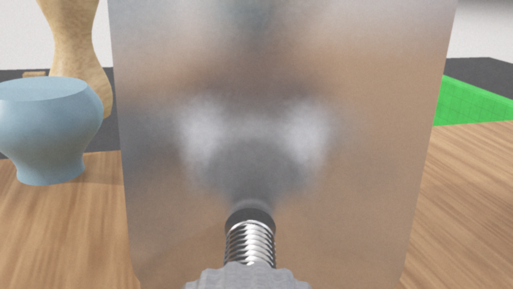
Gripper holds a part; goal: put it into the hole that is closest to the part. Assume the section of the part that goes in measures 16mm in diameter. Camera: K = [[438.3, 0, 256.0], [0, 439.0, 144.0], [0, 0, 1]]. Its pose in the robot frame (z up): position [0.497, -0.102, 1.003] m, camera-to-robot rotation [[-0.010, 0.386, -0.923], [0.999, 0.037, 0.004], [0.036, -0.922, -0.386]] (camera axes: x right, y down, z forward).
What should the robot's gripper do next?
It's lined up and straight, so slide it straight in.

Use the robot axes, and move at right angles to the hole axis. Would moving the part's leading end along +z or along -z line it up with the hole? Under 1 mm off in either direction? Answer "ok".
ok

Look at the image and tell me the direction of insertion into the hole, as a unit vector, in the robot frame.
[-1.00, 0.00, 0.00]

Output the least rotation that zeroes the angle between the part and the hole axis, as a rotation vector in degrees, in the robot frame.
[0, 0, 0]

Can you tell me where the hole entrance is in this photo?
[250, 230]

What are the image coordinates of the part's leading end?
[250, 239]

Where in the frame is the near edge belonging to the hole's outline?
[251, 207]

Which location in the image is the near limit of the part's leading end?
[251, 220]

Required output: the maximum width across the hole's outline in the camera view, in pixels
52 px

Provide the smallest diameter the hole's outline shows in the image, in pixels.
44 px

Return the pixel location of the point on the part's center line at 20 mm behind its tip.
[249, 282]

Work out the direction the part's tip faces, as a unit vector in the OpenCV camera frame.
[0.01, -0.39, 0.92]

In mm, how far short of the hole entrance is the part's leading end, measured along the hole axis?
5.5 mm

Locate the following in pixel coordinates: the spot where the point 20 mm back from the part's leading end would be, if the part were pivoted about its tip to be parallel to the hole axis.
[248, 282]
